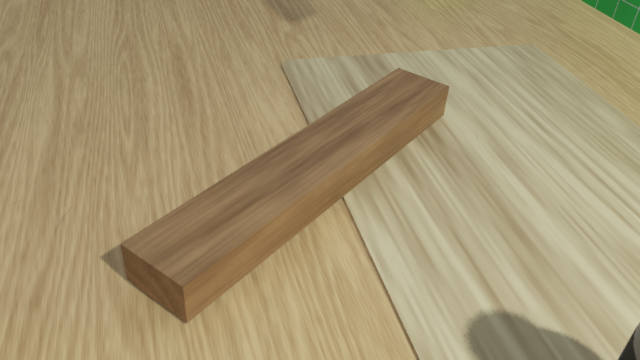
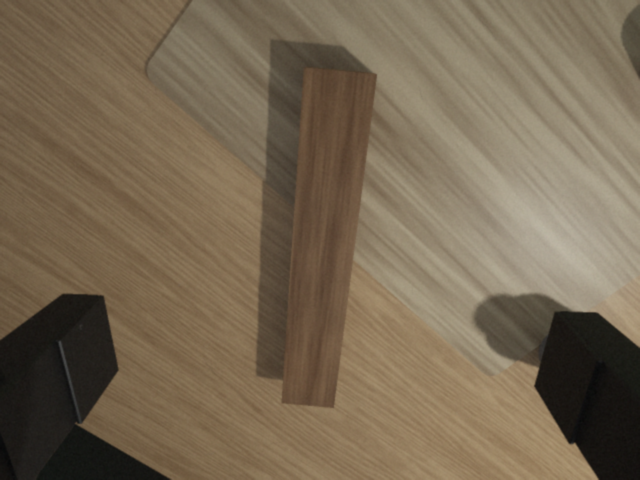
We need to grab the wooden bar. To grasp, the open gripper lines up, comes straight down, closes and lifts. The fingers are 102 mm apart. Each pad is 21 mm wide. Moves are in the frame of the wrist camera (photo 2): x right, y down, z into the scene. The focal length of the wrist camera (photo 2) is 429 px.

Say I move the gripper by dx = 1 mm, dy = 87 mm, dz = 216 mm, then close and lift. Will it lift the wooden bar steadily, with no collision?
Yes

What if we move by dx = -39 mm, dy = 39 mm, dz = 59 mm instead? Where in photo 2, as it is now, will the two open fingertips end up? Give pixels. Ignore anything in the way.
(84, 403) and (355, 414)
